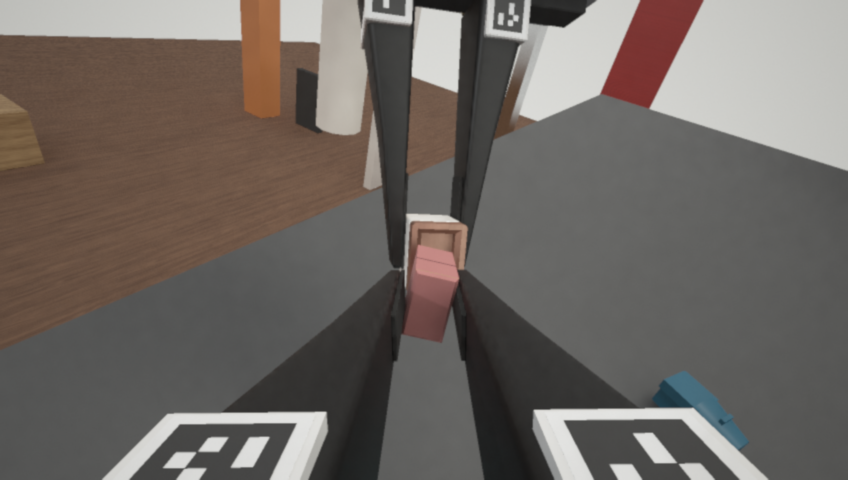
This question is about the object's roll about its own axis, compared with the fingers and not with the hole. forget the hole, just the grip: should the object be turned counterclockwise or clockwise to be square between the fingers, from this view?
counterclockwise
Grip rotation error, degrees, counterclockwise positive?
-14°
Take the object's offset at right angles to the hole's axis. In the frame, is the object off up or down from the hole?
down
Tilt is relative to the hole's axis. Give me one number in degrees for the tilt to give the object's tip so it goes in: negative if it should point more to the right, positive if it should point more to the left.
+11°
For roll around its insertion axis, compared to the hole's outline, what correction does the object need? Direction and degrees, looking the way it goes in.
Counterclockwise 9°
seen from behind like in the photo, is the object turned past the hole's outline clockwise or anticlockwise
clockwise
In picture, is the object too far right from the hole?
No
